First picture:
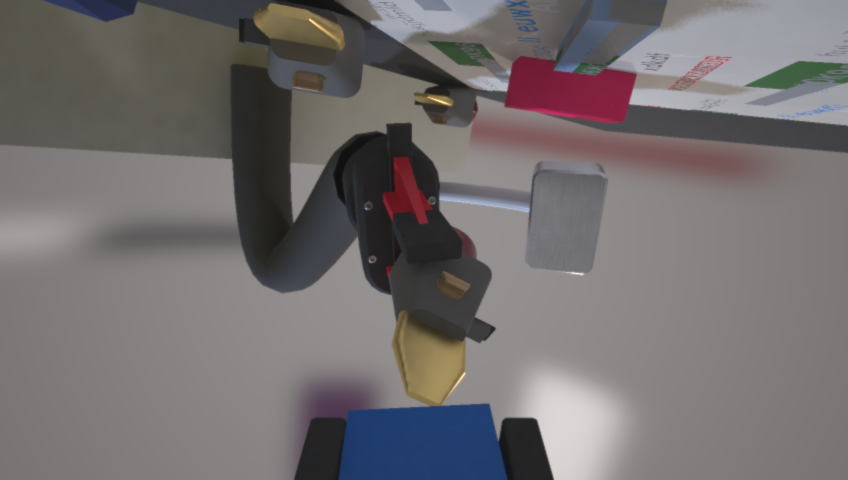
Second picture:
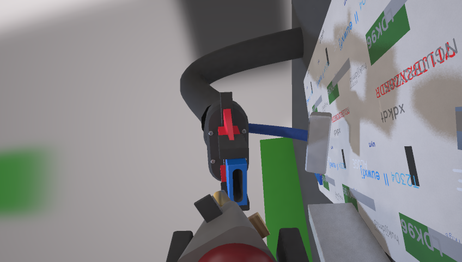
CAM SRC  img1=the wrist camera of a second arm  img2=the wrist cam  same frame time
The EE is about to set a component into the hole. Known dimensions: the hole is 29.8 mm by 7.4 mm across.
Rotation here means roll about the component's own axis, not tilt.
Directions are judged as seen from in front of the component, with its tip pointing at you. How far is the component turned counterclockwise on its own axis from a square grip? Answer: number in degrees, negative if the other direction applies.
-28
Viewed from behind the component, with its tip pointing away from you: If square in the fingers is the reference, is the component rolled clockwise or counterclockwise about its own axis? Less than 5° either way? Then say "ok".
counterclockwise
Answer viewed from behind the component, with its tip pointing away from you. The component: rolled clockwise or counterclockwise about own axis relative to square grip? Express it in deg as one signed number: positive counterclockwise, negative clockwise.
28
